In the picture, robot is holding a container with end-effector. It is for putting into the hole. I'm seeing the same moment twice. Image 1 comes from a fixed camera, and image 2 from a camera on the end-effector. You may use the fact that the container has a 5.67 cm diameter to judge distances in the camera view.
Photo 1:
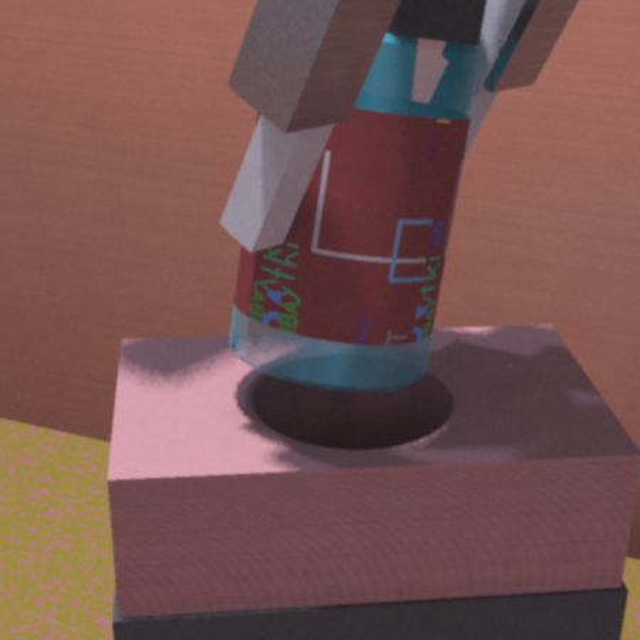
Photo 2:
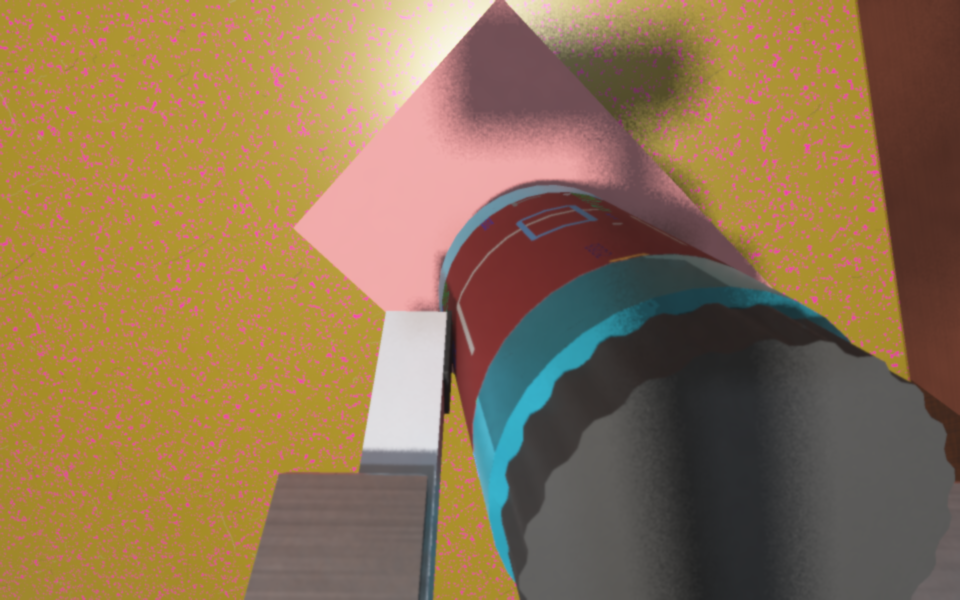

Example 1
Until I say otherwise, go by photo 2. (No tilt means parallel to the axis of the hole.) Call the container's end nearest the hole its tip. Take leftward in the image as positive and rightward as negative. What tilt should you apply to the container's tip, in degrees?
-11°
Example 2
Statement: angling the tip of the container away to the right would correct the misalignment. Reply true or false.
true
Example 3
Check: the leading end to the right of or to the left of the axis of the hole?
Left
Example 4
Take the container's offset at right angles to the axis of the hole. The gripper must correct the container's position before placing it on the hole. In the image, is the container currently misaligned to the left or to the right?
To the left
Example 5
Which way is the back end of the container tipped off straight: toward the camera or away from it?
The back end is tipped away from the camera.
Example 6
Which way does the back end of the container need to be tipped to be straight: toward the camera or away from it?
The back end needs to be tipped toward the camera.
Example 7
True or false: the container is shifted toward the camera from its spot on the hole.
True
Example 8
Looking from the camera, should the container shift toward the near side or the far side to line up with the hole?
Far side
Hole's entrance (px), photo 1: (352, 398)
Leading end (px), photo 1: (326, 359)
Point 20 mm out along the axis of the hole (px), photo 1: (354, 335)
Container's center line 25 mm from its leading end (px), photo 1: (339, 275)
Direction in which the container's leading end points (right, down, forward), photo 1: [-0.15, 0.94, 0.30]
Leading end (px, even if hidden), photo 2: (542, 289)
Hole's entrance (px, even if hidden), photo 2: (553, 298)
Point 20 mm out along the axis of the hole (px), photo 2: (557, 322)
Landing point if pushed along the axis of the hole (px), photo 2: (540, 276)
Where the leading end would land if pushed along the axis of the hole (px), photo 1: (326, 396)
